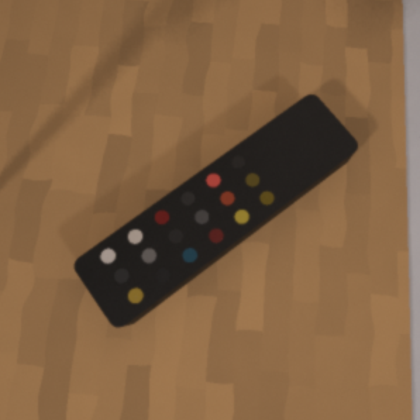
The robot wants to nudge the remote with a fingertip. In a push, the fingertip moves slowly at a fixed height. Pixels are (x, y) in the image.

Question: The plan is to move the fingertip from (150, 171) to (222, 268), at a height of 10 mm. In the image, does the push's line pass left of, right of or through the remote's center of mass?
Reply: Left of it

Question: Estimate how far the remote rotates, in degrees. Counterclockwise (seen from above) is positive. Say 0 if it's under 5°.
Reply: 34
